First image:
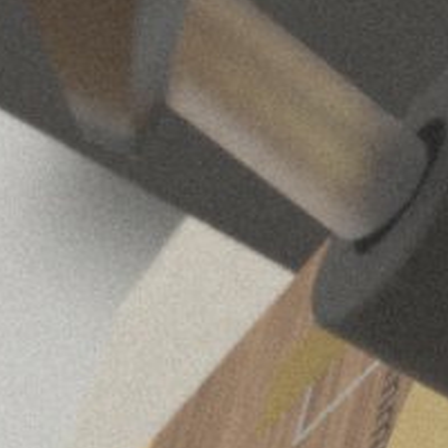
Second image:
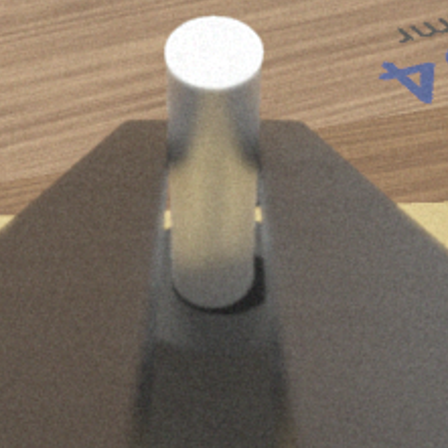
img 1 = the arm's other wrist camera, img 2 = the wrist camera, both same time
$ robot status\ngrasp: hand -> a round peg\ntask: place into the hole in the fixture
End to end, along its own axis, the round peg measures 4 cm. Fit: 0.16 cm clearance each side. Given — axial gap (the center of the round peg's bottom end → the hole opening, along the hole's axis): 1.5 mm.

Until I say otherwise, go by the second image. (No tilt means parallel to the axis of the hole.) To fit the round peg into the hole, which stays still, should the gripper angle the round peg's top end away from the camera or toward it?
Angle the top end 16.0 degrees away from the camera.

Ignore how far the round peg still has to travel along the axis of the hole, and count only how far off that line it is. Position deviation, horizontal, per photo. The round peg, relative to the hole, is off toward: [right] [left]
Left

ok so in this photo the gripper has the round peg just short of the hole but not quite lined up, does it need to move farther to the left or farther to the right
farther to the right
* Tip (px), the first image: [379, 188]
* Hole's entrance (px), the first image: [398, 185]
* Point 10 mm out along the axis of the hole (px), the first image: [295, 127]
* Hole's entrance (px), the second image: [223, 280]
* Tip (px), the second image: [212, 273]
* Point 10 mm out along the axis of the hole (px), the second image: [224, 215]
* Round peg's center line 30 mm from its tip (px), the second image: [213, 112]
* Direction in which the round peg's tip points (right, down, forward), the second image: [-0.03, 0.72, 0.69]
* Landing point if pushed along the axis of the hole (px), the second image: [212, 282]
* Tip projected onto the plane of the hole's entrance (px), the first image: [395, 197]
